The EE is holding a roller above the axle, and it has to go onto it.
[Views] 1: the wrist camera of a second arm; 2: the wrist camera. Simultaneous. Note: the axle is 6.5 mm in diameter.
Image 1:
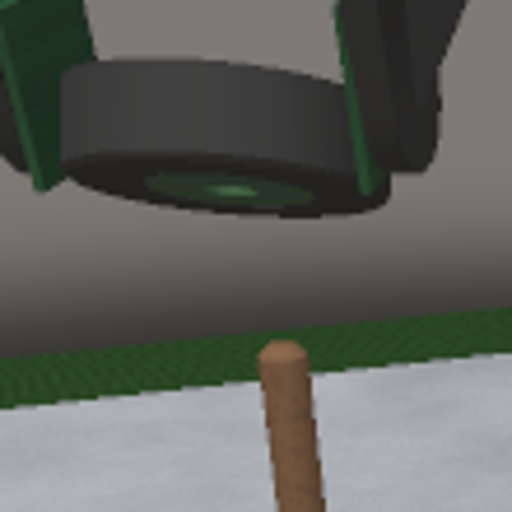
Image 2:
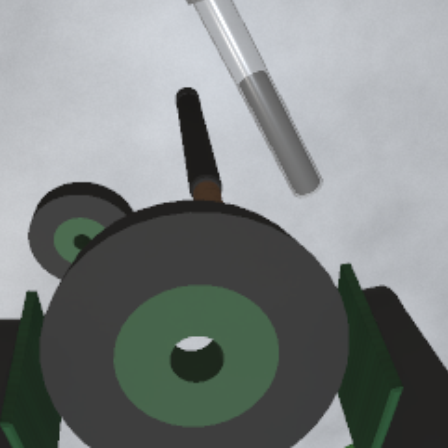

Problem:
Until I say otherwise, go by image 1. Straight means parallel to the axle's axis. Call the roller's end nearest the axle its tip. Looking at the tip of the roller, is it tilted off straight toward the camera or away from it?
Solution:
Toward
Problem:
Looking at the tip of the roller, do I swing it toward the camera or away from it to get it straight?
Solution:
Away
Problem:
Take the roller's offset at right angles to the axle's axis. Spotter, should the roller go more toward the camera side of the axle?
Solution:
Yes
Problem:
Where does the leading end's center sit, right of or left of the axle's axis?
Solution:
Left
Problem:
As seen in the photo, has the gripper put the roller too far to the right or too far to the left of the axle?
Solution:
It has put it too far to the left.
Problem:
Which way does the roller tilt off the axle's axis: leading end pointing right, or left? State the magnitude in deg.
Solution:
Left, 8°
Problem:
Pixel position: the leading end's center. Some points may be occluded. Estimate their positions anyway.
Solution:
(229, 190)
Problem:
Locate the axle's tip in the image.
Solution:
(281, 344)
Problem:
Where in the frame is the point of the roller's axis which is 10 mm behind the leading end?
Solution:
(230, 112)
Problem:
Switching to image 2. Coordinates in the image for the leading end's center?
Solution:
(191, 329)
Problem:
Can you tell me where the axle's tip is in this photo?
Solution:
(226, 289)
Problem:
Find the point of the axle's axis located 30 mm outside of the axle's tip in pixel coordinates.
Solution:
(252, 409)
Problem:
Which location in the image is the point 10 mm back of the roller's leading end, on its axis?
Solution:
(196, 355)
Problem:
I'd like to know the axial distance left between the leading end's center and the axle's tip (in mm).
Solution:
18.4 mm
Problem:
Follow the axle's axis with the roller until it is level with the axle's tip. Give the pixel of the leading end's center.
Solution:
(184, 263)
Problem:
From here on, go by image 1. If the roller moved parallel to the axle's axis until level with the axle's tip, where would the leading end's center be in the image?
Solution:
(248, 330)
